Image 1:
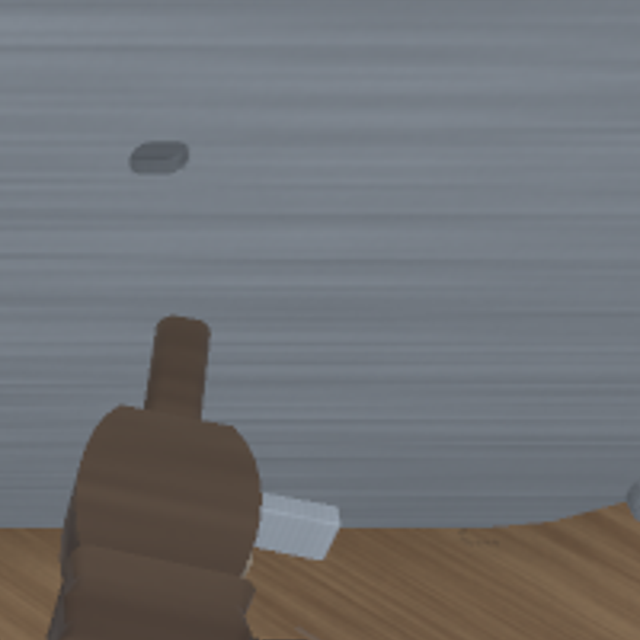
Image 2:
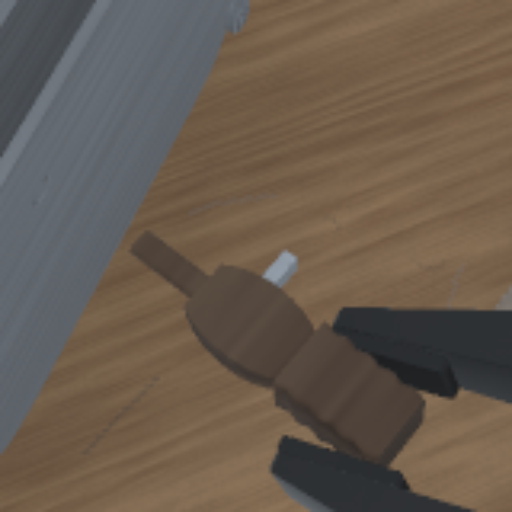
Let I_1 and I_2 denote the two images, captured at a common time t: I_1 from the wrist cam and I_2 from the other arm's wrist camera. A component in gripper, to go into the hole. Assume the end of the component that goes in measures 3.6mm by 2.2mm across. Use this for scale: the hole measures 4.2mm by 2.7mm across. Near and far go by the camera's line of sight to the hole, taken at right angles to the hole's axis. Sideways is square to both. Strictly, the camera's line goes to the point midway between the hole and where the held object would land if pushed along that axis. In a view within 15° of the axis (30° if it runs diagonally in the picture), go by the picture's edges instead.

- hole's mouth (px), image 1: (159, 159)
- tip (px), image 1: (183, 330)
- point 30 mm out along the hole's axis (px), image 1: (253, 470)
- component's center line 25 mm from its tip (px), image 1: (148, 598)
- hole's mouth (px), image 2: (41, 191)
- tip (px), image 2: (139, 241)
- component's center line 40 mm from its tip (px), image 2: (391, 433)
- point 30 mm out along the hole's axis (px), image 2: (261, 278)
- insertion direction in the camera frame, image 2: [-0.92, -0.34, 0.17]
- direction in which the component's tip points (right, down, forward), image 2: [-0.78, -0.52, 0.33]
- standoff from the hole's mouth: 13 mm
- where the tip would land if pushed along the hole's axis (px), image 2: (47, 205)
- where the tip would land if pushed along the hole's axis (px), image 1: (148, 209)

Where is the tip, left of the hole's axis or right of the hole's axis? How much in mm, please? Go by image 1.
left, 2 mm

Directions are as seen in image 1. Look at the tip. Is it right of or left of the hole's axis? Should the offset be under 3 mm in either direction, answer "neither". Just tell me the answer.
neither

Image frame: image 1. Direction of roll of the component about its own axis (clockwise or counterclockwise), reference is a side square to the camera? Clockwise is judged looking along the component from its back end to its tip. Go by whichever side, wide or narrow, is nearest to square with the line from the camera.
clockwise

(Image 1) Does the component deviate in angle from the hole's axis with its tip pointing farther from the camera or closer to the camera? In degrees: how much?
farther, 9.6°

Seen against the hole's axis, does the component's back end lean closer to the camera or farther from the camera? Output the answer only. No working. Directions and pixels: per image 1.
closer

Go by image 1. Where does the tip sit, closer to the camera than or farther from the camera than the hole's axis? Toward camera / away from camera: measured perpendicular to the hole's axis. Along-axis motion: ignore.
farther

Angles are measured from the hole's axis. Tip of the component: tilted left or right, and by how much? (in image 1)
Right by 13.3°

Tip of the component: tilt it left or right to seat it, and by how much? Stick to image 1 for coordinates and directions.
Left by 13.3°

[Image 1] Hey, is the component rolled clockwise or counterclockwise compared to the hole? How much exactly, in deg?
0.0°
